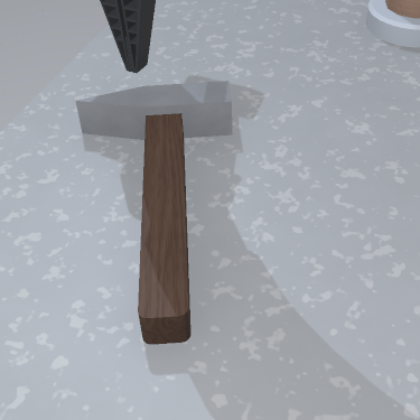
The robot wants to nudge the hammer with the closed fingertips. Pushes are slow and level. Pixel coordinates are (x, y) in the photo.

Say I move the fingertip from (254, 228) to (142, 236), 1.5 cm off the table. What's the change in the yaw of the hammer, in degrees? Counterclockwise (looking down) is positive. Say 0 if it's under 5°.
-15
